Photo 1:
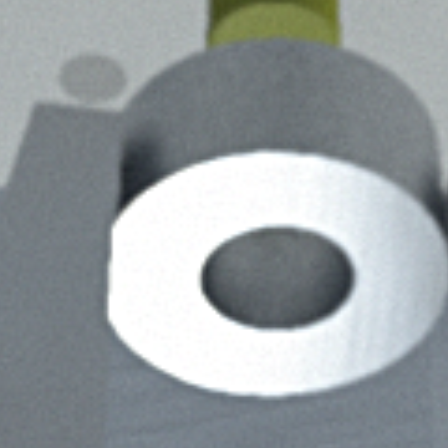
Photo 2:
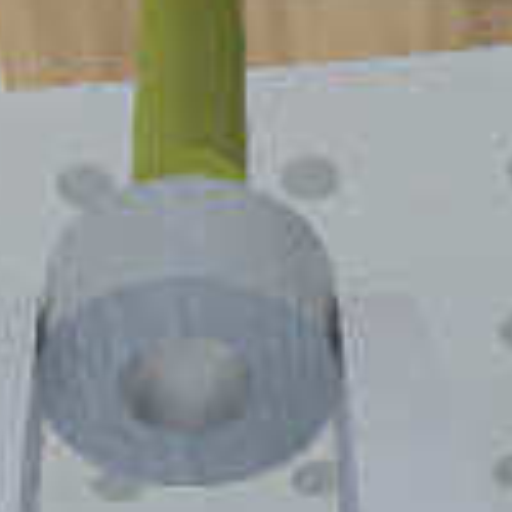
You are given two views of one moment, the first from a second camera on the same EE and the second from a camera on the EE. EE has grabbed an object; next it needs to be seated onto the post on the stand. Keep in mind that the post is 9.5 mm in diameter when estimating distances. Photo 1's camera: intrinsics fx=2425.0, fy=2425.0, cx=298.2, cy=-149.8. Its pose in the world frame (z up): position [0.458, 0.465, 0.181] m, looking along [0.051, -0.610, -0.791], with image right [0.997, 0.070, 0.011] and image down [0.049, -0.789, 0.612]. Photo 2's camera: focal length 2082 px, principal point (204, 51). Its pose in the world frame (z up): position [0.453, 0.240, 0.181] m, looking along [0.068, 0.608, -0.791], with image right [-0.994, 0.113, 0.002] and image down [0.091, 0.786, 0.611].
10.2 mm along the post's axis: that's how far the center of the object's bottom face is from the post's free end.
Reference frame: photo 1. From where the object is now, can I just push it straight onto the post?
Yes. It's lined up and straight, so slide it straight on.
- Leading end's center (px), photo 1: (273, 157)
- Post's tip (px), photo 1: (273, 53)
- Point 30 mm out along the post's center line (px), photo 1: (275, 392)
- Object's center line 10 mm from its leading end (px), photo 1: (276, 270)
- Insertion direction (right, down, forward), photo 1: [-0.01, -0.61, 0.79]
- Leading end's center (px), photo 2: (189, 282)
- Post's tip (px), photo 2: (190, 194)
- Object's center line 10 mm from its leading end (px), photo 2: (187, 379)
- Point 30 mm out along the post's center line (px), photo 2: (188, 483)
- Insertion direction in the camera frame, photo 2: [0.00, -0.61, 0.79]
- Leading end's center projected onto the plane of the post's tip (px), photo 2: (190, 194)
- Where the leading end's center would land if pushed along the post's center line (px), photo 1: (273, 53)
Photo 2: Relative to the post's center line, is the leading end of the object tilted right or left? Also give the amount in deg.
Right, 1°
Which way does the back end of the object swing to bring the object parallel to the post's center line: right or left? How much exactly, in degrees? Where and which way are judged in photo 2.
Right, 1°
